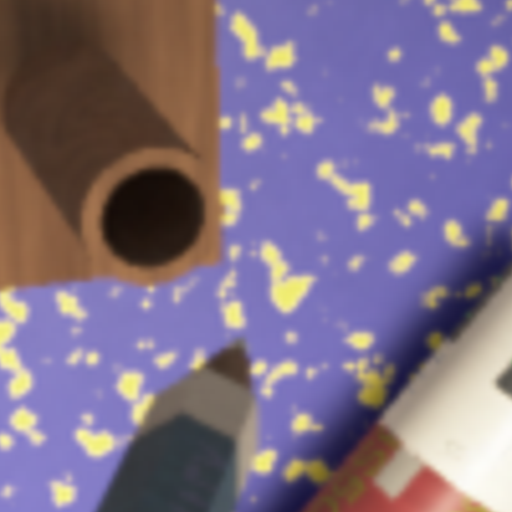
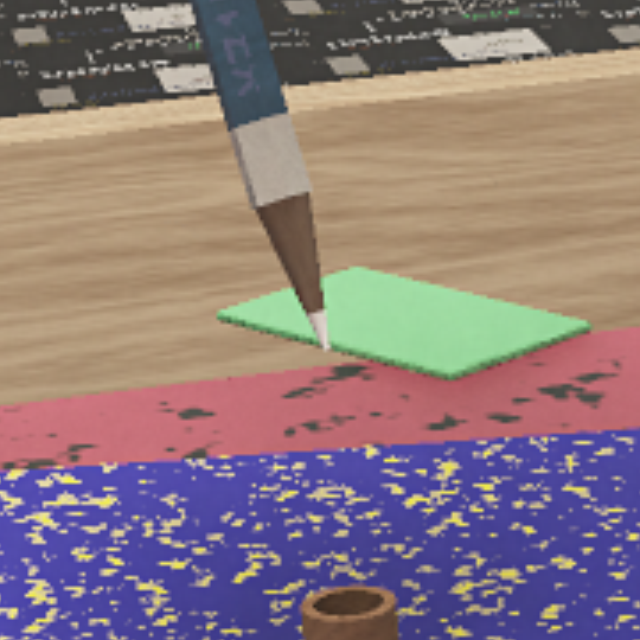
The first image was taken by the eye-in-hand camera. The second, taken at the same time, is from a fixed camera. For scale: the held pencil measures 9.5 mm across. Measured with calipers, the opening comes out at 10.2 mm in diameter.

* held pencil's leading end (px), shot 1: [241, 341]
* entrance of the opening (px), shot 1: [152, 217]
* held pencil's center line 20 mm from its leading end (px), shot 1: [209, 413]
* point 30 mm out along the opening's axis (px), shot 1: [226, 313]
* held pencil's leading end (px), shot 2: [327, 350]
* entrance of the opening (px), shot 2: [348, 602]
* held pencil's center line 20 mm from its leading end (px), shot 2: [286, 215]
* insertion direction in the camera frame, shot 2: [0.06, 0.98, 0.19]
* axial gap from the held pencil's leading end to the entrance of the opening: 38.0 mm
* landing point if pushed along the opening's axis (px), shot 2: [345, 601]
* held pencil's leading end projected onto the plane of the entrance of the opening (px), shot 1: [146, 217]
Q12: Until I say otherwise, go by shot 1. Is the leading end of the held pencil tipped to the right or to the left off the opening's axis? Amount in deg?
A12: 21 deg right
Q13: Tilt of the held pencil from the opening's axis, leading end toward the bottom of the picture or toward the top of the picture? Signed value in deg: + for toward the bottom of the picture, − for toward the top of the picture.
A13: 0
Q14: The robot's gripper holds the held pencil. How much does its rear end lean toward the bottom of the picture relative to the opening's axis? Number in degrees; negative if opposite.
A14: 0
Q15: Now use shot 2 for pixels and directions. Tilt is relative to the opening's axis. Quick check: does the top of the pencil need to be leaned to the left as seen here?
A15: No.
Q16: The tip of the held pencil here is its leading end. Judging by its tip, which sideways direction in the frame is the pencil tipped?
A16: Right
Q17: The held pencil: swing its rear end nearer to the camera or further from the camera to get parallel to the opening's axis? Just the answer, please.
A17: nearer
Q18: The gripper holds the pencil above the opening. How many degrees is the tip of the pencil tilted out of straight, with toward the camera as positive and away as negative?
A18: +17°
